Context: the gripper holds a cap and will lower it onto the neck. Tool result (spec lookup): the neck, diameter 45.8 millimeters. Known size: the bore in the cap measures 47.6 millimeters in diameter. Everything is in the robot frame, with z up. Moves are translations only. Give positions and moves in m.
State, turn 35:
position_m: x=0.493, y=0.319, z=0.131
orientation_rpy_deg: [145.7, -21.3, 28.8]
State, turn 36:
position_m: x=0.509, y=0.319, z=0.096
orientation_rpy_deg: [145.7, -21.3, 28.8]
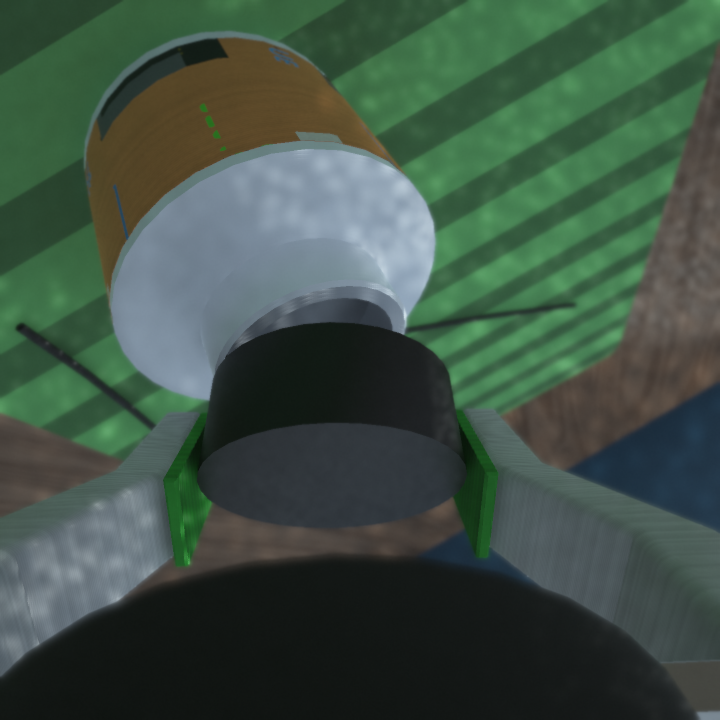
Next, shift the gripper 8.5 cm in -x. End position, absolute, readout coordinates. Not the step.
x=0.424, y=0.319, z=0.096
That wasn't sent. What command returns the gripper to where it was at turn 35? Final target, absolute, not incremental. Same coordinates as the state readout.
x=0.493, y=0.319, z=0.131
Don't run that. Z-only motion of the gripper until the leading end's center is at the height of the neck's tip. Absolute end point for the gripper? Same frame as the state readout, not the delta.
x=0.509, y=0.319, z=0.087
